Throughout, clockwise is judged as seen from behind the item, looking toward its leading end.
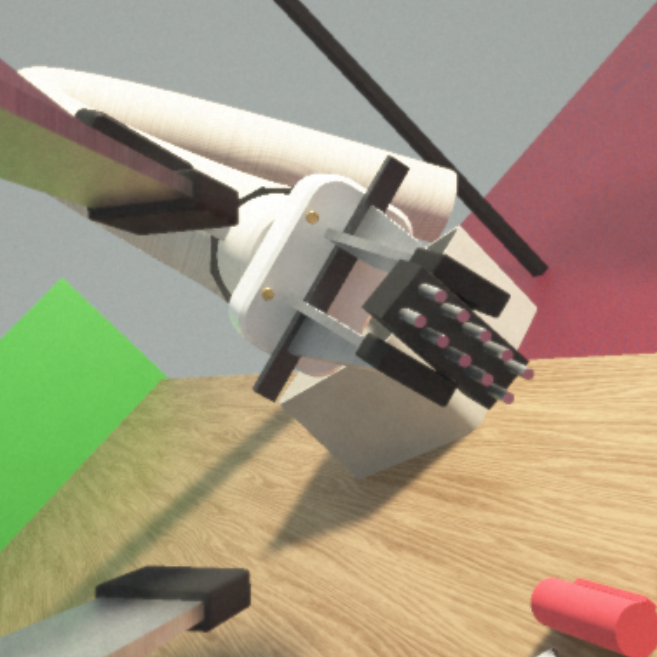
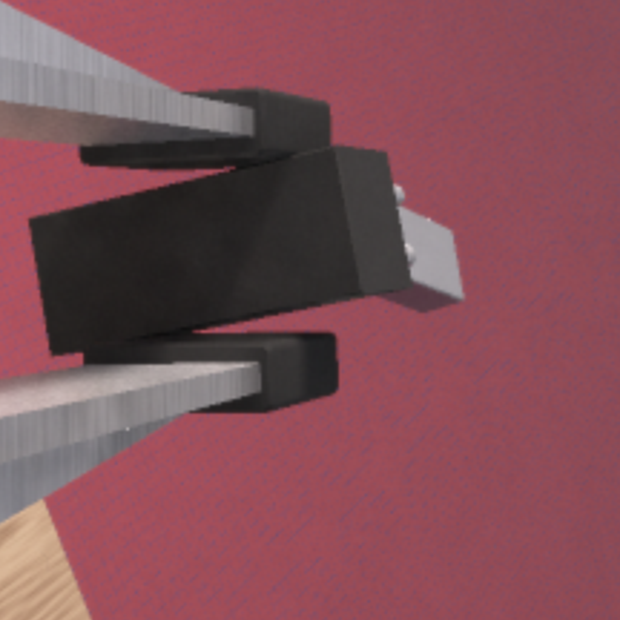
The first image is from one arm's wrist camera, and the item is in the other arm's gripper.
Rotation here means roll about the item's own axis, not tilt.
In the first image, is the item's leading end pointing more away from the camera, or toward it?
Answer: toward
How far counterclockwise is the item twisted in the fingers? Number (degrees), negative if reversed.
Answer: 10
